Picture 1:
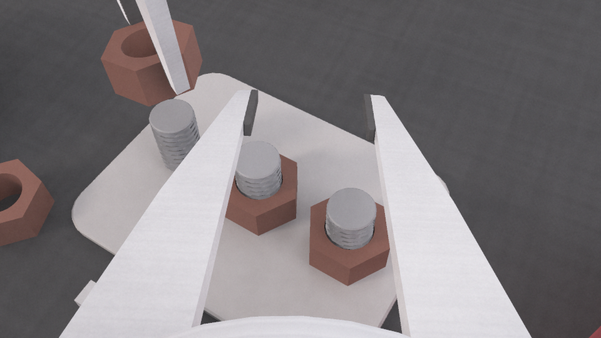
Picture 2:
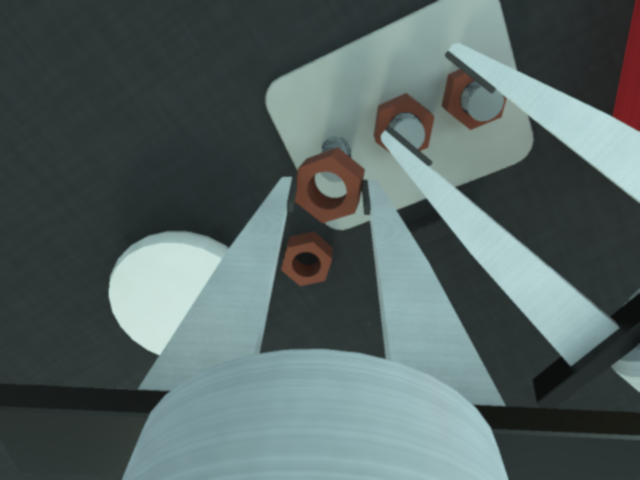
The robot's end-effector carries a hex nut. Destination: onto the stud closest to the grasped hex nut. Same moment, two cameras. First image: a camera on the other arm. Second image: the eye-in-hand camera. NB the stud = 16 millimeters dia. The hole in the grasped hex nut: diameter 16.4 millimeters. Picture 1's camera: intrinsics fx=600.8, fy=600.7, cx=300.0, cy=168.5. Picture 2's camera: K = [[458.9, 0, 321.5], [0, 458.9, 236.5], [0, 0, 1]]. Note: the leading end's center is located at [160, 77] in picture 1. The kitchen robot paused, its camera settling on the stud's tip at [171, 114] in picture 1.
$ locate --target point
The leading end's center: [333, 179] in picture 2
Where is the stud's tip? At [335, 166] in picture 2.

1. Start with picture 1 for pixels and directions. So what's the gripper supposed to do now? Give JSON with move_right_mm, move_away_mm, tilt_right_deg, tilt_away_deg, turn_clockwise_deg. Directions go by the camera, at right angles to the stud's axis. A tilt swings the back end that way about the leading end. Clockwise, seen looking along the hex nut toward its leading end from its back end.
{"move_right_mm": 0.2, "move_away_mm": -0.9, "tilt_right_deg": 3, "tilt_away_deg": -11, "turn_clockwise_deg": 0}
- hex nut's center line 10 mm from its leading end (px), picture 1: [150, 51]
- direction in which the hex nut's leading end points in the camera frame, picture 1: [0.12, 0.69, 0.71]
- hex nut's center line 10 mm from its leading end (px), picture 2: [328, 187]
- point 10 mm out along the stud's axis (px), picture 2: [335, 174]
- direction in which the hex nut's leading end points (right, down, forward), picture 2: [0.23, -0.44, 0.87]
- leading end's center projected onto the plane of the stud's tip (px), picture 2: [333, 166]
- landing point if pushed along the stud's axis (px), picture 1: [170, 113]
